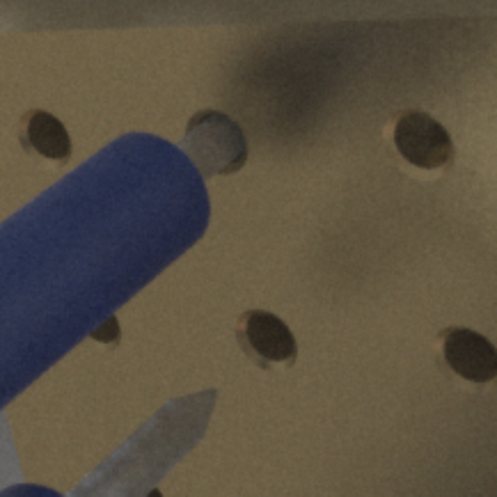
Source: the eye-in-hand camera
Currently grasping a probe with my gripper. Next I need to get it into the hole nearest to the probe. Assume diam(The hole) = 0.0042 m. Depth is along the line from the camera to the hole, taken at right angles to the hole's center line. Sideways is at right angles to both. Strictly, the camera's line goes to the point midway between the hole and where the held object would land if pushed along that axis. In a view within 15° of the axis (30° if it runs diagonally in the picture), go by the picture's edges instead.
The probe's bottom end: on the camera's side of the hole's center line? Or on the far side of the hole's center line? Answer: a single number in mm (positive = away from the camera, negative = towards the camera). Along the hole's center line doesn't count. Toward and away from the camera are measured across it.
0

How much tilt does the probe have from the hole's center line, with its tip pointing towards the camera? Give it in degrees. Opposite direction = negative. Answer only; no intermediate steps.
-9
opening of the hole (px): (266,340)
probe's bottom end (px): (215,391)
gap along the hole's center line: 8 mm
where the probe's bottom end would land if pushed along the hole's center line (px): (266,340)
